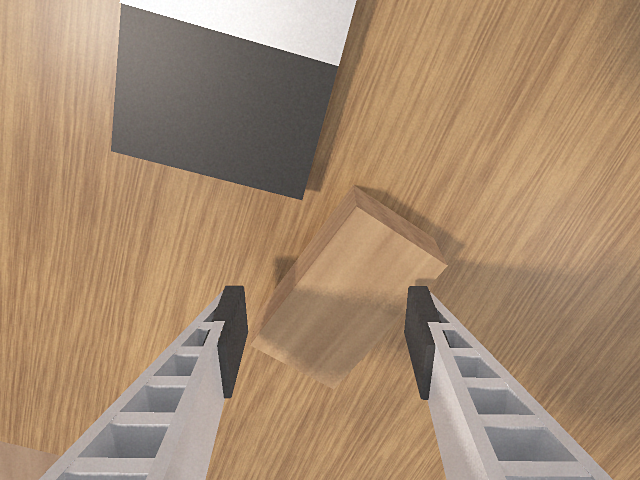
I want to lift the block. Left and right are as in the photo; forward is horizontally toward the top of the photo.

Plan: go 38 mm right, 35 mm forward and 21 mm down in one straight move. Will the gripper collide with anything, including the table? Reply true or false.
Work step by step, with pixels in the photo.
Path of the gripper's tip: (326, 309) to (433, 193)
Height above the table: 28 mm to 7 mm
After 16 mm, a finger hits the block at (440, 260).
Answer: true
